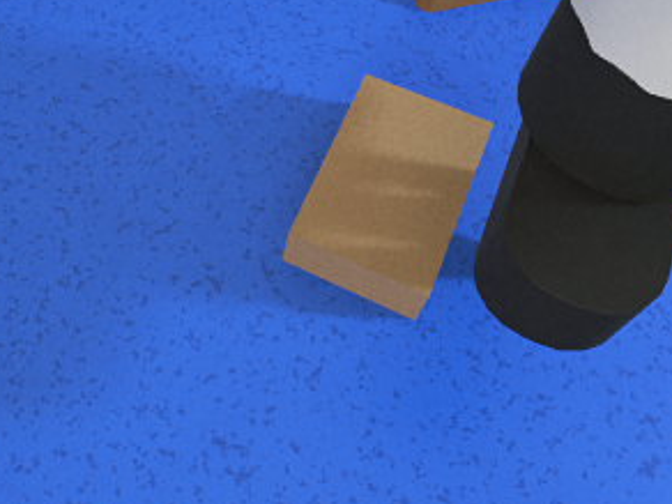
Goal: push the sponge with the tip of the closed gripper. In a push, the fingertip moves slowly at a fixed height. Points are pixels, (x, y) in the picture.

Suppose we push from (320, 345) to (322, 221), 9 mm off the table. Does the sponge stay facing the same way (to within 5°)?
No.
